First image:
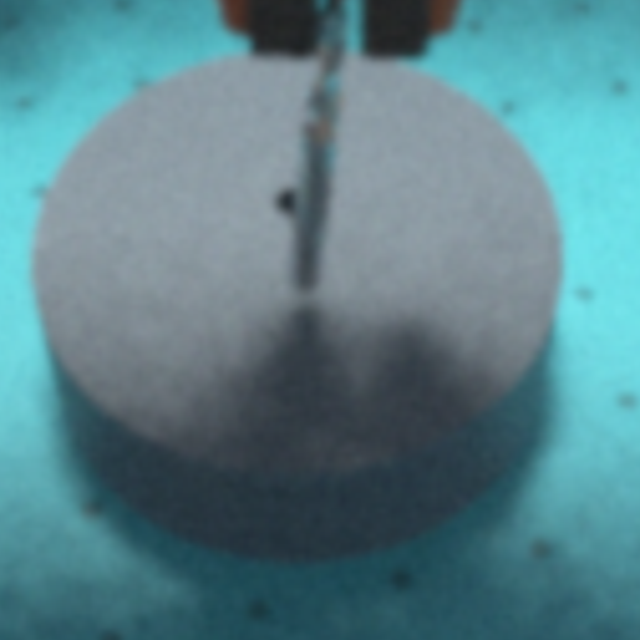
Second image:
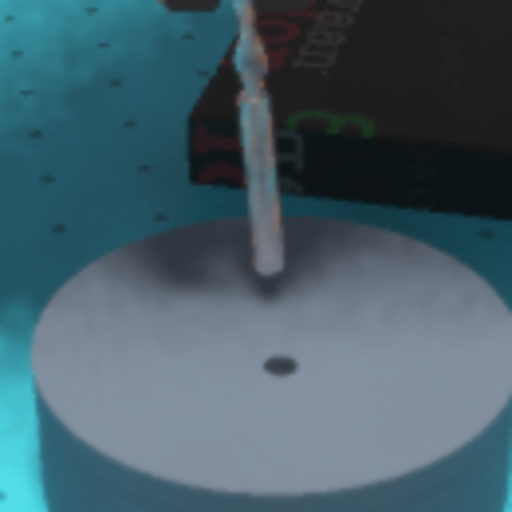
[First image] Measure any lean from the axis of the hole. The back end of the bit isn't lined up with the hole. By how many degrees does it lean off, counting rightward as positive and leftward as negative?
+4°
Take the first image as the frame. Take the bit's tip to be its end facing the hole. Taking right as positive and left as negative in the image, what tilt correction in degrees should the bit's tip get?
4°
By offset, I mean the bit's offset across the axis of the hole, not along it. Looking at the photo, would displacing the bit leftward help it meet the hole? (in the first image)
Yes
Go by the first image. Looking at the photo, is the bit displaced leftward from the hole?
No
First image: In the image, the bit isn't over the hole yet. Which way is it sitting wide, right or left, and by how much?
Right, 1 mm
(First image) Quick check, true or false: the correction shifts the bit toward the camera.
False
